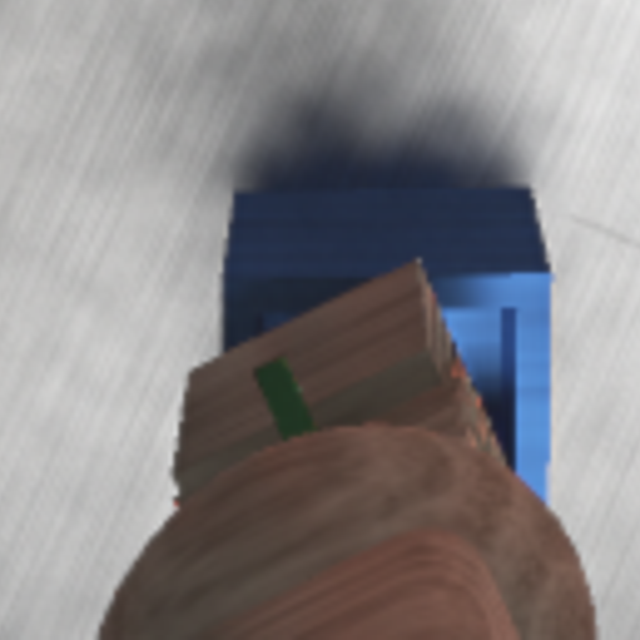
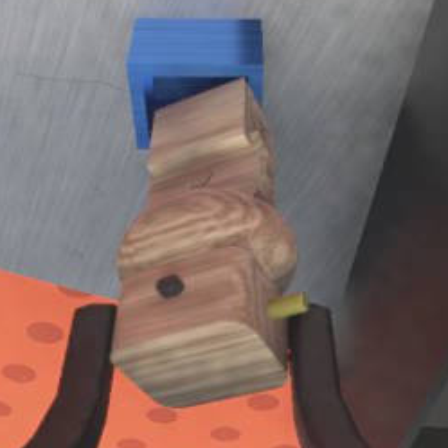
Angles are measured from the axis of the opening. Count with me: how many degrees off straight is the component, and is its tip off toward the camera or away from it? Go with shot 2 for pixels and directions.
3 degrees, toward the camera.
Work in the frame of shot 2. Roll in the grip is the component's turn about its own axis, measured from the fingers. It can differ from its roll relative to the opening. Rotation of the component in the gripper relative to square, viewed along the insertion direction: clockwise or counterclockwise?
Counterclockwise
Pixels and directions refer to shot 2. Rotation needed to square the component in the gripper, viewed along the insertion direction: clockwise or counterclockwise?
Clockwise
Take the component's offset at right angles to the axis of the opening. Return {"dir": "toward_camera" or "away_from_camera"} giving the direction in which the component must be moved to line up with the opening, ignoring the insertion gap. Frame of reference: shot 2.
{"dir": "toward_camera"}
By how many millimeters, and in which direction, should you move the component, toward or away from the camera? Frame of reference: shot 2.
1.5 mm toward the camera
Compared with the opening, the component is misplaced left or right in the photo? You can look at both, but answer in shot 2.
Right
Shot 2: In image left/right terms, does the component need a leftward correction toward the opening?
Yes
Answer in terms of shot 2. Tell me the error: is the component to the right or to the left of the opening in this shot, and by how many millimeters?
To the right, 3.9 millimeters
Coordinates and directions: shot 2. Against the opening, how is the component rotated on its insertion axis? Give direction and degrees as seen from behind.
Anticlockwise 25°
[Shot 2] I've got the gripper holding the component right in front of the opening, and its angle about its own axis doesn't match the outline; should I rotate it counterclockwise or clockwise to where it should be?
Rotate it 25° clockwise.
